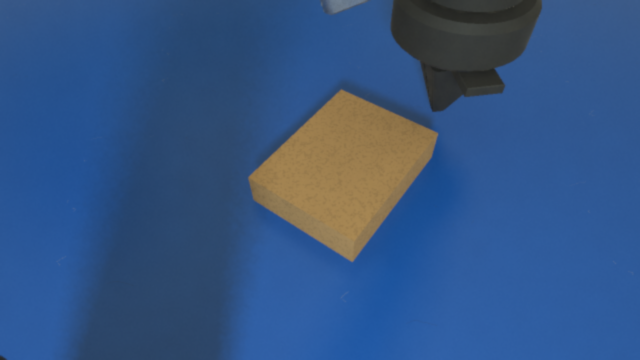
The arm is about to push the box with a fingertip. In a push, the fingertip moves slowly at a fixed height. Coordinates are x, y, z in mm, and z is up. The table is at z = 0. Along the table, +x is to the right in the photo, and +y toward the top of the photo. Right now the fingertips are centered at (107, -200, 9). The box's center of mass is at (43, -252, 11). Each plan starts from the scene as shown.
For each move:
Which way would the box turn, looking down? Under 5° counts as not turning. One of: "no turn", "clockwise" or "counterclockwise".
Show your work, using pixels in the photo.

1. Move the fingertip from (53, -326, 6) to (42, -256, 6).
Center of mass: (346, 166)
Path: (372, 283) to (345, 177)
Looking along the push, its line passes 1 mm left of the center of mass.
The fingertip meets that side 45° from head-on, so it slides along it, and the force ends up left of the center of mass.
That turns it clockwise.
Answer: clockwise

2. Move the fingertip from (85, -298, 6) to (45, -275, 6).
Center of mass: (346, 166)
Path: (425, 234) to (351, 201)
Looking along the push, its line passes 18 mm left of the center of mass.
Pushing on the left turns it clockwise.
Answer: clockwise

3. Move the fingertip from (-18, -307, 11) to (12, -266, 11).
Center of mass: (346, 166)
Path: (235, 247) to (294, 186)
Looking along the push, its line passes 17 mm left of the center of mass.
Pushing on the left turns it clockwise.
Answer: clockwise

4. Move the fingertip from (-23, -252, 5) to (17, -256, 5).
Center of mass: (346, 166)
Path: (240, 174) to (303, 178)
Looking along the push, its line passes 7 mm right of the center of mass.
Pushing on the right turns it counterclockwise.
Answer: counterclockwise

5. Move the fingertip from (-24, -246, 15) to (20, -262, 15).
Center of mass: (346, 166)
Path: (236, 156) to (307, 175)
Looking along the push, its line passes 18 mm right of the center of mass.
Pushing on the right turns it counterclockwise.
Answer: counterclockwise

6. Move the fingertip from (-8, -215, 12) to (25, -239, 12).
Center of mass: (346, 166)
Path: (267, 123) to (316, 149)
The line of the push goes through the center of mass.
That leaves almost no lever to turn it.
Answer: no turn

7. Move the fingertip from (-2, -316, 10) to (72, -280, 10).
Center of mass: (346, 166)
Path: (264, 262) to (399, 204)
Looking along the push, its line passes 38 mm right of the center of mass.
Pushing on the right turns it counterclockwise.
Answer: counterclockwise

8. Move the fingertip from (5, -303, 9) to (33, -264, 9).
Center of mass: (346, 166)
Path: (279, 241) to (330, 184)
Looking along the push, its line passes 1 mm left of the center of mass.
That leaves almost no lever to turn it.
Answer: no turn
